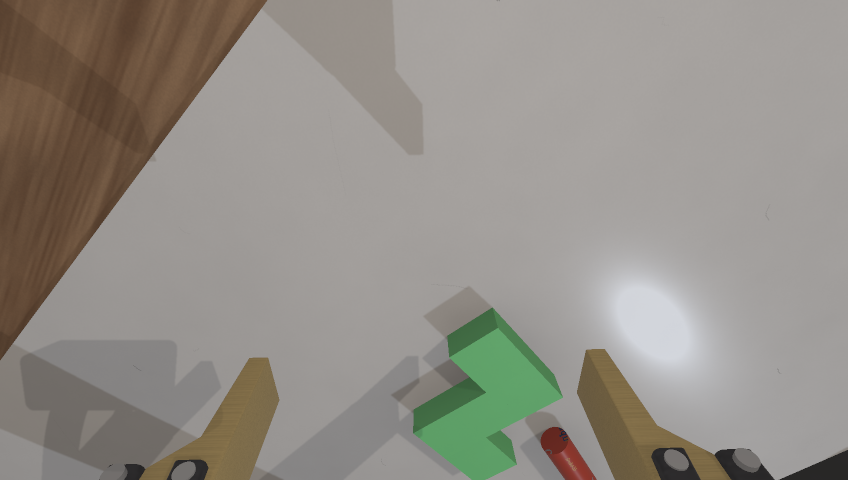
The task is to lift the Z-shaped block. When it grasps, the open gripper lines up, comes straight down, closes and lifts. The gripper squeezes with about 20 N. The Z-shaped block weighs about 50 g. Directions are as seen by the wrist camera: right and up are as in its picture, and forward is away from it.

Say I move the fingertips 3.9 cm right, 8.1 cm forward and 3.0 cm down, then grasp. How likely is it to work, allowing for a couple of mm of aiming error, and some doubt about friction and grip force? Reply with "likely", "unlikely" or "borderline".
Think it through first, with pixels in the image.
Open fingertips: (410, 384) and (596, 379)
Their height above the table: 0.9 cm
Way in: clear.
The fingers overlap it by 0.6 cm from their tips.
Width at the pads: 4.7 cm
Once gripped, the pads press on it about 20° from head-on.
Weight: about 50 g
Center of mass: (484, 403), 2.2 cm horizontally from the middle of where it's gripped
The pads can hold that.
Answer: likely

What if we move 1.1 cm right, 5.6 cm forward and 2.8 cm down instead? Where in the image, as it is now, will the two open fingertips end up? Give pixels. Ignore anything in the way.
(344, 398) and (555, 393)
